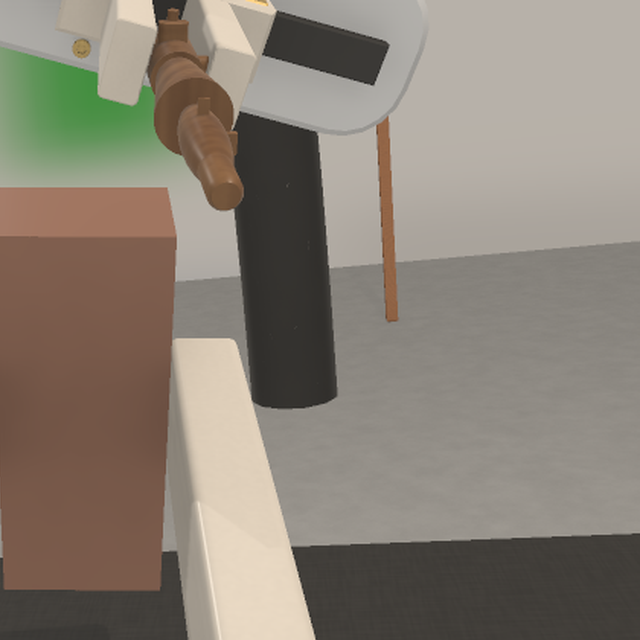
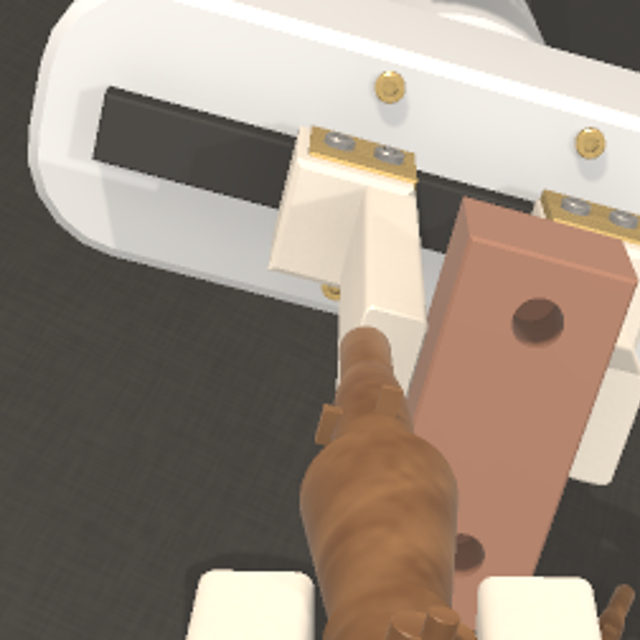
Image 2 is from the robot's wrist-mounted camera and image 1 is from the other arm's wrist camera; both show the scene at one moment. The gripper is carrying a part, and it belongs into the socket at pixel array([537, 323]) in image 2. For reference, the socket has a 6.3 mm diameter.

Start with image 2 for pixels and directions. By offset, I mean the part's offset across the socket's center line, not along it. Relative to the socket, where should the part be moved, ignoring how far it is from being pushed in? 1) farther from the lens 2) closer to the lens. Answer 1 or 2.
1
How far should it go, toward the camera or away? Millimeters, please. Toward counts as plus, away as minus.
-7.6 mm
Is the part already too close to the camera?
Yes
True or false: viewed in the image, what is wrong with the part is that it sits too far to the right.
False
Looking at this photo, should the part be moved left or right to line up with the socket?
It should be moved right.
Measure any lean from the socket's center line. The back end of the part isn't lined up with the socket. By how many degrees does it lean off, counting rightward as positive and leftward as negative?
+2°
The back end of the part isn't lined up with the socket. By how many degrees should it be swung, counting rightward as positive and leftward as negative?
-2°
